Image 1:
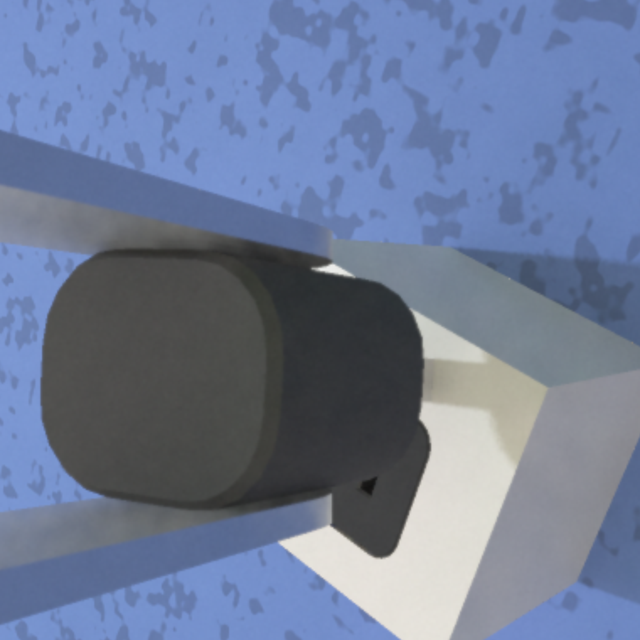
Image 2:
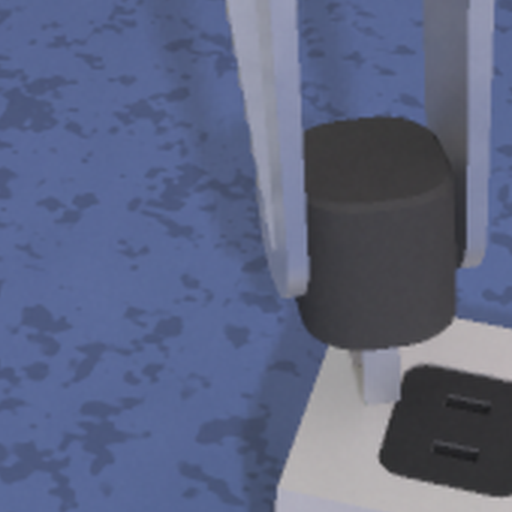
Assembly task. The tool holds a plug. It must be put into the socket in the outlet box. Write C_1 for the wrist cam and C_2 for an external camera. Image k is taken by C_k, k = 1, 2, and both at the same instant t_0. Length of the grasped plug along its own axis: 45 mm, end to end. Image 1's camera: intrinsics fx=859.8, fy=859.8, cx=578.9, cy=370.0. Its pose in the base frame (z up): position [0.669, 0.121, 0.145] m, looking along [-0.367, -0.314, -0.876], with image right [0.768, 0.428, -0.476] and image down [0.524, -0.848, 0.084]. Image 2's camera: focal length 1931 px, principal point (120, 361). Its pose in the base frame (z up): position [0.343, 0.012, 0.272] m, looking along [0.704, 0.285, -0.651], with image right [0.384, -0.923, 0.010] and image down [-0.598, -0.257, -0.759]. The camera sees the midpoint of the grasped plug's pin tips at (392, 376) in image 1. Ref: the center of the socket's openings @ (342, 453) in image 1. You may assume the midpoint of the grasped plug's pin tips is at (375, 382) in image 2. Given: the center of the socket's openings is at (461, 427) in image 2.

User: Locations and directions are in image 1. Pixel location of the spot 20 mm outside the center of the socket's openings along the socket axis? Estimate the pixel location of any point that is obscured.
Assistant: (239, 477)
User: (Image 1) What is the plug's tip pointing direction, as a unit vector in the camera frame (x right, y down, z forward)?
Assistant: [0.35, 0.01, 0.94]
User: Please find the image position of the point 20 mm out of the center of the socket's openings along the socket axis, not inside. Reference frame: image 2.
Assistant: (476, 339)
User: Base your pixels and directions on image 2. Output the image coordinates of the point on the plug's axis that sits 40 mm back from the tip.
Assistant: (368, 184)
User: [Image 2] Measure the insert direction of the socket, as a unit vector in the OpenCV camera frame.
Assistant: [-0.01, 0.76, 0.65]
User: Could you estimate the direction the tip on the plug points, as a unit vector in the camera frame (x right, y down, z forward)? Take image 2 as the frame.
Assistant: [0.10, 0.83, 0.55]
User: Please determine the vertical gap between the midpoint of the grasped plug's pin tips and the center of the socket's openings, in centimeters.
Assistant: 0.1 cm
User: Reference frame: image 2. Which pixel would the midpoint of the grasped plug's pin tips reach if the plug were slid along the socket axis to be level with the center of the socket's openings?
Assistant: (374, 388)
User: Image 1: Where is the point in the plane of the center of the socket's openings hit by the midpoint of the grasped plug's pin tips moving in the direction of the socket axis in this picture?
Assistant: (398, 375)
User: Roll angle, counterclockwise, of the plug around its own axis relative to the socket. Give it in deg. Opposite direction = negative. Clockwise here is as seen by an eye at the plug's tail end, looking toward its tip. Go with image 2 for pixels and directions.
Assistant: 23
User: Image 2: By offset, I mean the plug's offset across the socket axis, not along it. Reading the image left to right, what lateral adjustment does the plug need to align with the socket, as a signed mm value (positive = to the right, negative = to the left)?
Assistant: +16 mm
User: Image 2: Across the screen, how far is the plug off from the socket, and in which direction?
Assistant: 16 mm to the left
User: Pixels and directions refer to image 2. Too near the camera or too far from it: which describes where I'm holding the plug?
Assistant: Too far from it.
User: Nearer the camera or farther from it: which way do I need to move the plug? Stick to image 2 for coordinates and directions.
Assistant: Nearer the camera.
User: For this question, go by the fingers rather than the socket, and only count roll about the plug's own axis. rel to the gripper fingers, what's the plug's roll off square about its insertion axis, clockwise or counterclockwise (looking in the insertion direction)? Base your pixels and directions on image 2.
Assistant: clockwise
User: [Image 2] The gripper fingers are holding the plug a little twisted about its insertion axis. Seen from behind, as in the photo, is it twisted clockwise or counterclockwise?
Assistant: Clockwise
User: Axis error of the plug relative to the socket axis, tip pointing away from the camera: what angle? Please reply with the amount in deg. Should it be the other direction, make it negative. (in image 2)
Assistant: -6
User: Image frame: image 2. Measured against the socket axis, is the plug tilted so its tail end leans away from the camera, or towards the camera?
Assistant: away
